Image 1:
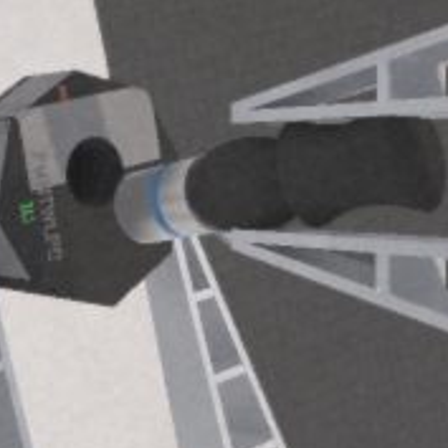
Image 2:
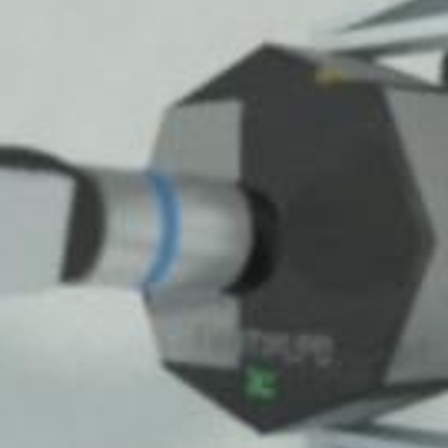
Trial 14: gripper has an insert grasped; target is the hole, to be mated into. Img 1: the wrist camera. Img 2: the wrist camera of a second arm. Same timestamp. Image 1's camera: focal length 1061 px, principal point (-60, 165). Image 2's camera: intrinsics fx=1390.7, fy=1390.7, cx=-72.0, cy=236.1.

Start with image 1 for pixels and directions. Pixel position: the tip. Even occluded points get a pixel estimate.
(140, 207)
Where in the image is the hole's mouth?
(95, 173)
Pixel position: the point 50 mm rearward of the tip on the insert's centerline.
(413, 152)
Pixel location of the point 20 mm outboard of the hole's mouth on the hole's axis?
(177, 173)
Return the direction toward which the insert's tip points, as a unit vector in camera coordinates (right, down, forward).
[-0.50, 0.17, 0.85]
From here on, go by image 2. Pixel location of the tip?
(214, 234)
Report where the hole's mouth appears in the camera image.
(236, 239)
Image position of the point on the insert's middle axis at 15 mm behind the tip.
(85, 225)
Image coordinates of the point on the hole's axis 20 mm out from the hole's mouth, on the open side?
(96, 237)
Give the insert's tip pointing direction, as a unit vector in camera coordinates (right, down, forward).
[0.89, 0.05, 0.45]
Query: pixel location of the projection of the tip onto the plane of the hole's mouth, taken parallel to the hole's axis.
(279, 234)
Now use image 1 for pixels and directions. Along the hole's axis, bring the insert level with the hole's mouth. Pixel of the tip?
(103, 205)
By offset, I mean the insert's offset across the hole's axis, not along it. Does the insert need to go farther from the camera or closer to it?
Closer to the camera, by 2 mm.
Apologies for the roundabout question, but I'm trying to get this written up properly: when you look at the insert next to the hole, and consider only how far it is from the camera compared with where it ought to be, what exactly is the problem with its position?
It's too far from the camera
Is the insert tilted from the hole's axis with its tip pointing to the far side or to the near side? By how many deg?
0 deg
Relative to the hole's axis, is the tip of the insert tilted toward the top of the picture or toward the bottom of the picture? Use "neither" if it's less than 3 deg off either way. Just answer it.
down
